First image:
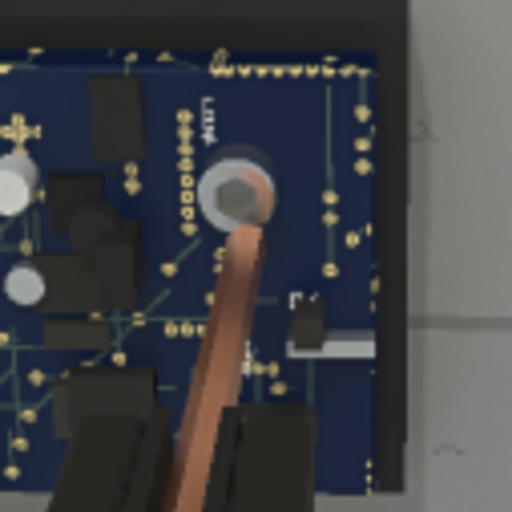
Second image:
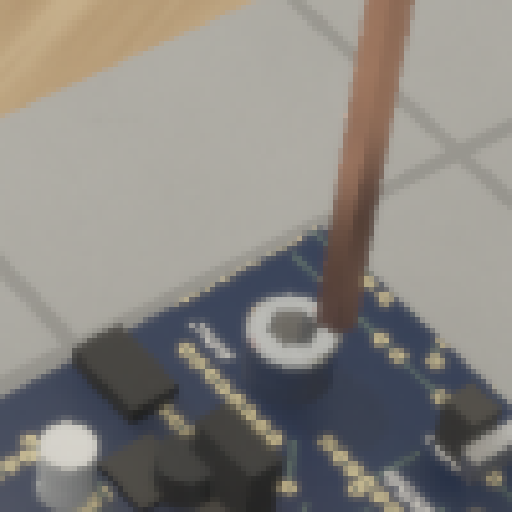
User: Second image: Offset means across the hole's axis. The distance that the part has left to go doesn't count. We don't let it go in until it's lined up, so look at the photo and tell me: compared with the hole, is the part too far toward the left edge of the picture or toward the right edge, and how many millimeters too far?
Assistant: Toward the right edge, 4 mm

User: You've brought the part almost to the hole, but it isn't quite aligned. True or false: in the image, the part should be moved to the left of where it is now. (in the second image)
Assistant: True

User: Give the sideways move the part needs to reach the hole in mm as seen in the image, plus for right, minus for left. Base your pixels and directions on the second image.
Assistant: -4 mm

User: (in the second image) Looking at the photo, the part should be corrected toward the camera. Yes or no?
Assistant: No

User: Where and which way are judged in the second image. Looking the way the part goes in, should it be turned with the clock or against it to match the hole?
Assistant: With it

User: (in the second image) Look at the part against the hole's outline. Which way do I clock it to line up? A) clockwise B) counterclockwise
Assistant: A
